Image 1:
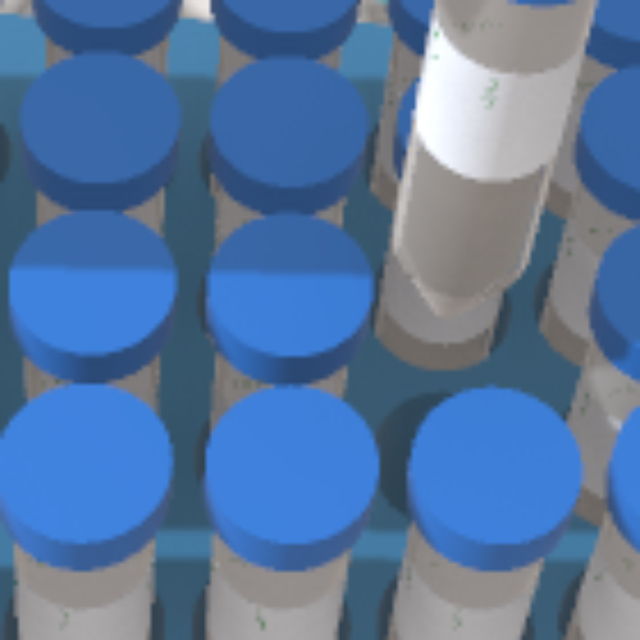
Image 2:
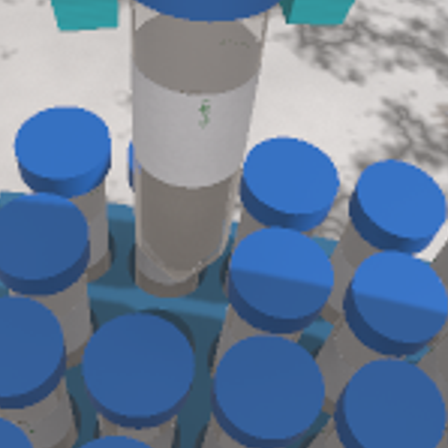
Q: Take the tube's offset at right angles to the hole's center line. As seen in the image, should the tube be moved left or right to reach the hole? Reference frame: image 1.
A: Right
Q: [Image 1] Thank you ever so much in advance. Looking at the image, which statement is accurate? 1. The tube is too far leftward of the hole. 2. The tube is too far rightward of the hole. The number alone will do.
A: 1
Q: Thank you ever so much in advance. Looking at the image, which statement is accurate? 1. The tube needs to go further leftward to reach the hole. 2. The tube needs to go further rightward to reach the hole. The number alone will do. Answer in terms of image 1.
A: 2
